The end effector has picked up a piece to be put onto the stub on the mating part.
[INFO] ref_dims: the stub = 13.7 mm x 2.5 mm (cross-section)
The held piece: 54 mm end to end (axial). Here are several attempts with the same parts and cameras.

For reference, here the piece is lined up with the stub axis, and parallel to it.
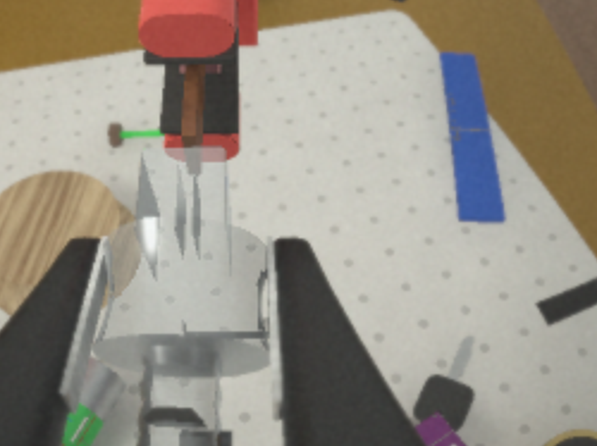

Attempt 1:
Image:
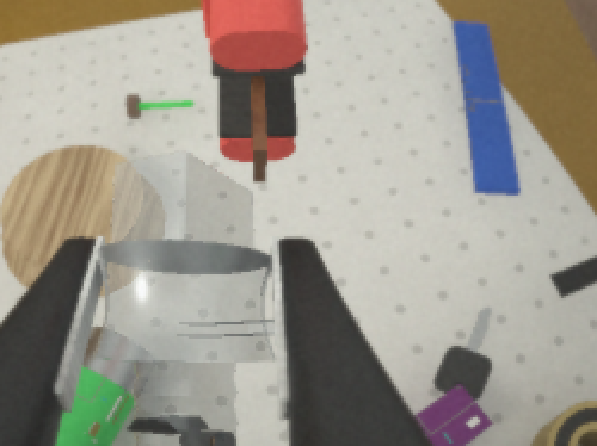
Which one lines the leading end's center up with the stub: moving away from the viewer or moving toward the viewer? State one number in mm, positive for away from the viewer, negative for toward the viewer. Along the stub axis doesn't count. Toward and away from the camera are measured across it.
5
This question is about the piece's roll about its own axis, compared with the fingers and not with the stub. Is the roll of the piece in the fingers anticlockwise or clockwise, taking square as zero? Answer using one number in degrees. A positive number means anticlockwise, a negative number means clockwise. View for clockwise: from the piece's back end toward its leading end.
24.5
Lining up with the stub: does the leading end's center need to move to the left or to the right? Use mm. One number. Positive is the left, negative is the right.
-13
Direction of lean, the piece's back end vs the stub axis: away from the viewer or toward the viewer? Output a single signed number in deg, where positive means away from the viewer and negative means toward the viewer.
6.8
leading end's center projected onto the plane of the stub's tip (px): [188, 155]

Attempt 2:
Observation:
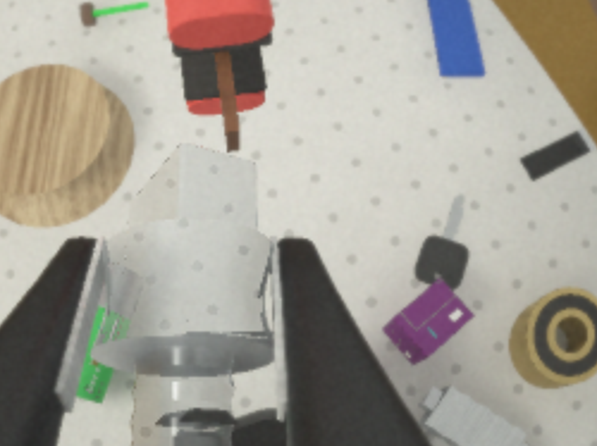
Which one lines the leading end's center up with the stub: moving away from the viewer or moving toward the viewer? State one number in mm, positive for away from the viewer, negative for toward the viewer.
-2
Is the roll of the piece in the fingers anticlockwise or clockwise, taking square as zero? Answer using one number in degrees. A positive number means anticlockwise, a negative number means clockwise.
-29.7
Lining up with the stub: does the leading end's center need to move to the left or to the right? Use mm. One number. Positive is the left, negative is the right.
-9
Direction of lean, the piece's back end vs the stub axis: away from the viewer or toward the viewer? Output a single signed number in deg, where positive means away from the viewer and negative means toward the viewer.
-18.0
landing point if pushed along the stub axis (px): [185, 150]

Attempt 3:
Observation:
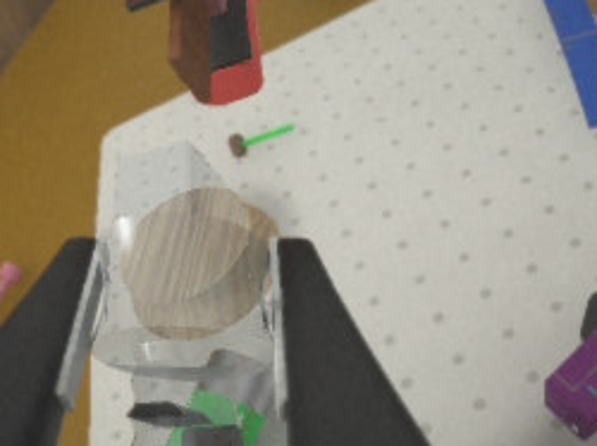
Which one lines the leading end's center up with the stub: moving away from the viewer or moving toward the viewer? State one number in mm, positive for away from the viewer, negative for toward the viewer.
-7
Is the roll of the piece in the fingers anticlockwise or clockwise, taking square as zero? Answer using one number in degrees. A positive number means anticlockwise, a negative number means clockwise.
20.6
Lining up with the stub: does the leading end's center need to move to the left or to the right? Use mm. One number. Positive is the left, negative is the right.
-1
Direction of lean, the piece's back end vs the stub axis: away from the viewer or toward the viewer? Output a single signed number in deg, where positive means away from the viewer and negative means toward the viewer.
0.0
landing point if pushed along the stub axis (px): [185, 106]

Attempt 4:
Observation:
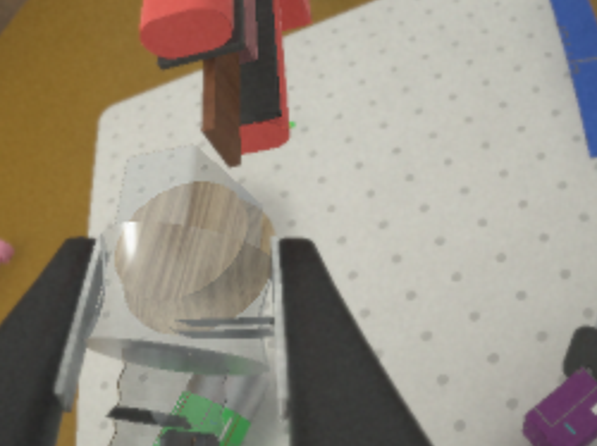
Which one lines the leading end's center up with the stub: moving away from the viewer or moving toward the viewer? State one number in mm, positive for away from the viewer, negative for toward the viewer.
1
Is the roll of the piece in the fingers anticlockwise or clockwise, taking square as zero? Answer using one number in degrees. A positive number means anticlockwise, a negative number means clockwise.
26.1
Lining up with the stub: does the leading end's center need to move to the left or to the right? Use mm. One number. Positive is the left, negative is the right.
-4
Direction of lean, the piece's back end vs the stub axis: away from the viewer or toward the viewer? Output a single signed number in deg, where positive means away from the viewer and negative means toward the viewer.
3.0
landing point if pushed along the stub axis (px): [199, 147]

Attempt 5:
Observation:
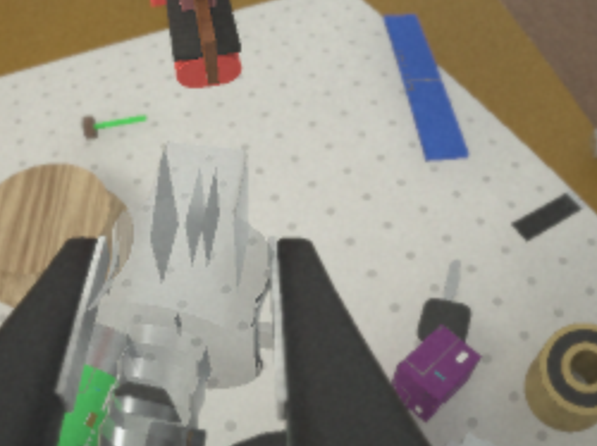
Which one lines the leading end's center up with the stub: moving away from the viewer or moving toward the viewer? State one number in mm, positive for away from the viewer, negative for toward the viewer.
2
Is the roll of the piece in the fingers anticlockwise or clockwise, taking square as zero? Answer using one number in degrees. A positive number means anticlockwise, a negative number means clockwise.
0.1
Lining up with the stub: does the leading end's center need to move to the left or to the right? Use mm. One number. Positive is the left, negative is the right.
-5
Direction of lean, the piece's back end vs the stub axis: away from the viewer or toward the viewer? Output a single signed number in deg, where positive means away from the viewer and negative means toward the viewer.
-9.4
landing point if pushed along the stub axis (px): [189, 62]

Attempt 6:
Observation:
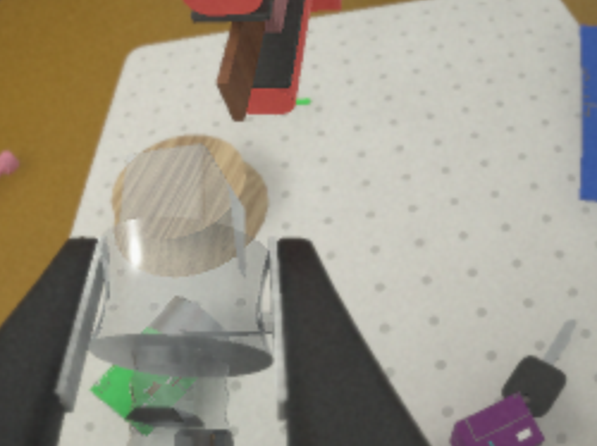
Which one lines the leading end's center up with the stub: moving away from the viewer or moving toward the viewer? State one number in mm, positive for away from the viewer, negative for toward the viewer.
6
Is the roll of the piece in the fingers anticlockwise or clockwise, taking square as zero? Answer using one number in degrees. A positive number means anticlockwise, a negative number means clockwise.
14.3
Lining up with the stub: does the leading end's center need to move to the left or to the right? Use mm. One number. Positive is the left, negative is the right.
-4
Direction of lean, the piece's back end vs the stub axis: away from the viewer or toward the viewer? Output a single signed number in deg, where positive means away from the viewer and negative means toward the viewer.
-5.3
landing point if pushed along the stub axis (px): [216, 83]

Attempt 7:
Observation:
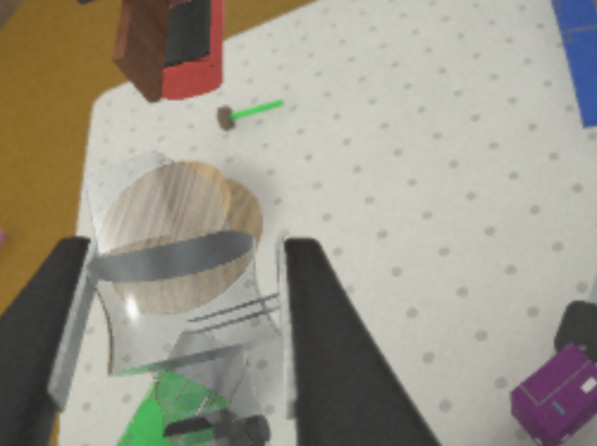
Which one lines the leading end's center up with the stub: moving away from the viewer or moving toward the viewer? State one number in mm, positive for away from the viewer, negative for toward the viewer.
-7
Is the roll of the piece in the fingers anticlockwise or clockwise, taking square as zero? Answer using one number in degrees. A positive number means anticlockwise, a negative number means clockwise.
20.6
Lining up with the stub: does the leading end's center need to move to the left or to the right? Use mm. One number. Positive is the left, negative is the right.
5
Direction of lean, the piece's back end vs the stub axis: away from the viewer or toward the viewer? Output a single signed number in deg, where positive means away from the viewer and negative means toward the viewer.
6.3
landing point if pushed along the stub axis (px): [160, 108]
